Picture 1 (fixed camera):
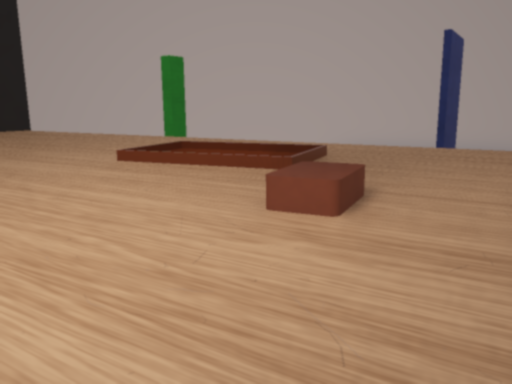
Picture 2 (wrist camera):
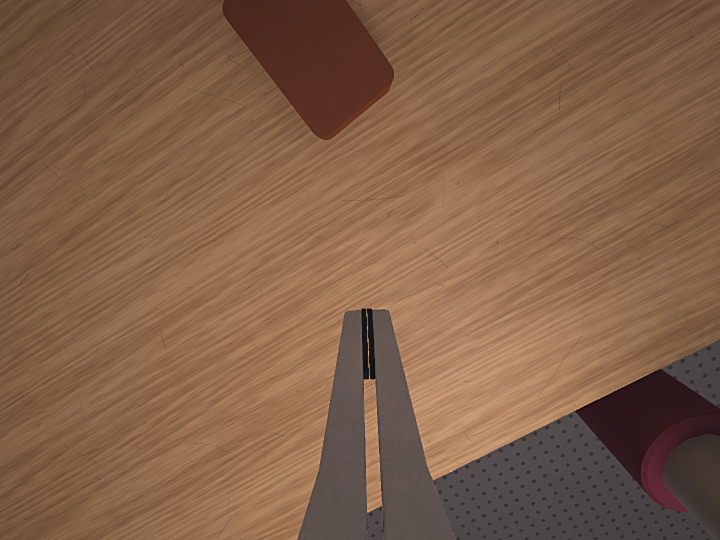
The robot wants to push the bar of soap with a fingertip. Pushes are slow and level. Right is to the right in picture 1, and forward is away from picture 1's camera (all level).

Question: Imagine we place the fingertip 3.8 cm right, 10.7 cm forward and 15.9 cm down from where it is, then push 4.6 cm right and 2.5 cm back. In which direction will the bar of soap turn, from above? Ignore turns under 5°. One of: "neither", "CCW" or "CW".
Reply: neither
